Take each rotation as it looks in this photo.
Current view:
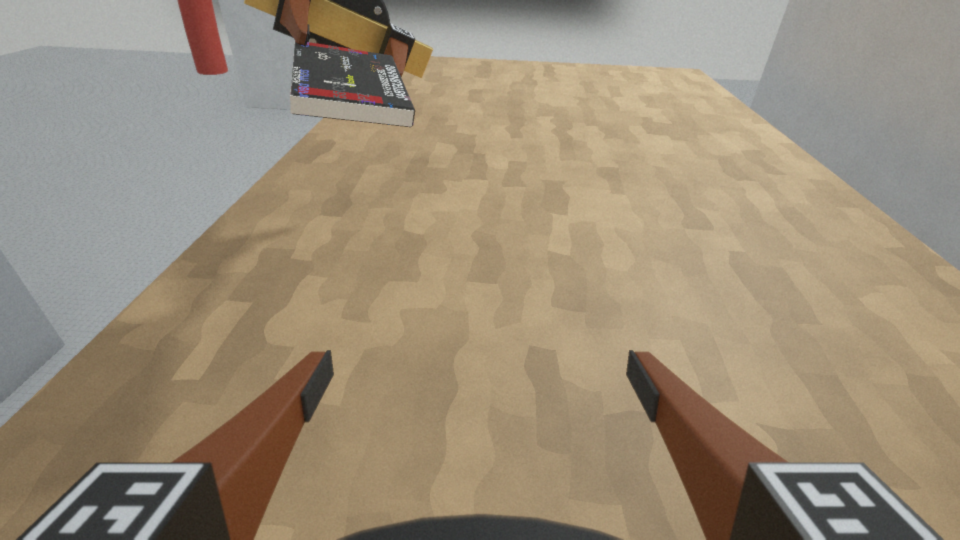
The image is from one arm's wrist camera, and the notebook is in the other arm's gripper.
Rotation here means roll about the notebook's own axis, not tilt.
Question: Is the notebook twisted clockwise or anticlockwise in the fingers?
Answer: Anticlockwise
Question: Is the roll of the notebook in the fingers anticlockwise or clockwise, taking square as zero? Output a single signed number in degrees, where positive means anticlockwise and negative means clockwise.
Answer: +14
